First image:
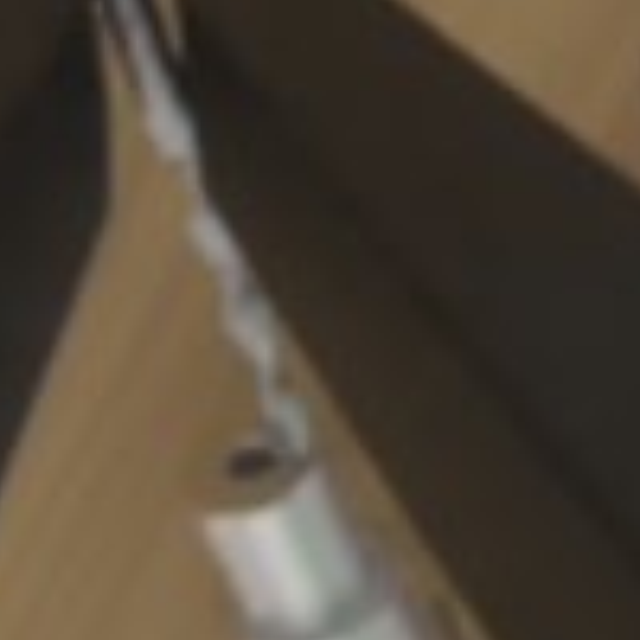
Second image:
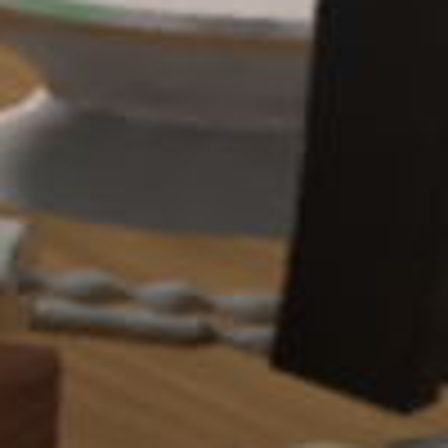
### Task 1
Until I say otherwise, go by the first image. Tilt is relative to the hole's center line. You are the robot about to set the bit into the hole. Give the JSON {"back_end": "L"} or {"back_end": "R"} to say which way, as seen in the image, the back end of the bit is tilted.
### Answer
{"back_end": "R"}

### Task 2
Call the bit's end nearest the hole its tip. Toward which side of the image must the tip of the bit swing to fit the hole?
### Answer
Right

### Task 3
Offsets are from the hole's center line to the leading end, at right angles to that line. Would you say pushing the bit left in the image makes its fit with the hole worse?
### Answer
No

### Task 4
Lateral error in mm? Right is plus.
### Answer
4 mm

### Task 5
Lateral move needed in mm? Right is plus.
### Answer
-4 mm

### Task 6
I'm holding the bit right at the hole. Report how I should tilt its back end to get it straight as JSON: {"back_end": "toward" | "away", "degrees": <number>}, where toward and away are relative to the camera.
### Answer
{"back_end": "away", "degrees": 1.6}

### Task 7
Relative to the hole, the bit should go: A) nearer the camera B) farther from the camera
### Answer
B

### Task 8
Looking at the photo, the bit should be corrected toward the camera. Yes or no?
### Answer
No

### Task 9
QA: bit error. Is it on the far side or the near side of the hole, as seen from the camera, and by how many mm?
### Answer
Near side, 1 mm
